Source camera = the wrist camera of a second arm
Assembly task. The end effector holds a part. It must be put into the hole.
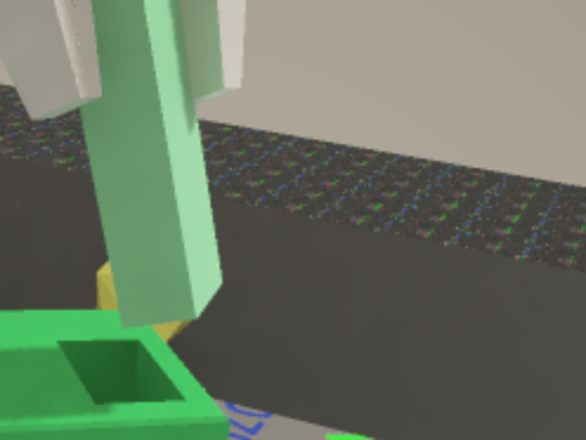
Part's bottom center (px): (174, 304)
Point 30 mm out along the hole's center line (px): (133, 197)
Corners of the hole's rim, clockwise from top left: (56, 340), (138, 339), (186, 400), (94, 404)
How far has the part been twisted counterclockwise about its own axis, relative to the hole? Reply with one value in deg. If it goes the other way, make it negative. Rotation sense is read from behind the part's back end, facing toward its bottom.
-30
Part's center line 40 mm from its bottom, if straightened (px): (203, 55)
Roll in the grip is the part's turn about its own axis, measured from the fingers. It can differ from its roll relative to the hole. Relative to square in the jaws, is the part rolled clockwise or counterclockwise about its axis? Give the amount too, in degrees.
Counterclockwise, 31 degrees
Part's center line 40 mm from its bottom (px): (131, 57)
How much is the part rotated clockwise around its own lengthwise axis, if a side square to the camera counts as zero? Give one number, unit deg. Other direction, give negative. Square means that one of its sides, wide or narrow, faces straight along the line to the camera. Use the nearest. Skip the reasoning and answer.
14
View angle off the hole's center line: 68 degrees
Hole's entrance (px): (118, 369)
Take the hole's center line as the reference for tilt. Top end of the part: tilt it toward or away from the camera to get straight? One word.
toward
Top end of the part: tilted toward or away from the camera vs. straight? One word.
away
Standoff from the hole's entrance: 11.8 mm
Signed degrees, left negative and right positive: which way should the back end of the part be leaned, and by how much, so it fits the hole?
+16°
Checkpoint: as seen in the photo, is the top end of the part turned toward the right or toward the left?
left
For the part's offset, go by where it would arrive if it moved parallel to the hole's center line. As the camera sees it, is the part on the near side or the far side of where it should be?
the far side
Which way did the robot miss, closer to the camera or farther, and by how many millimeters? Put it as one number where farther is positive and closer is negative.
+3.0 mm
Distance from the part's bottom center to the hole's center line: 9.3 mm
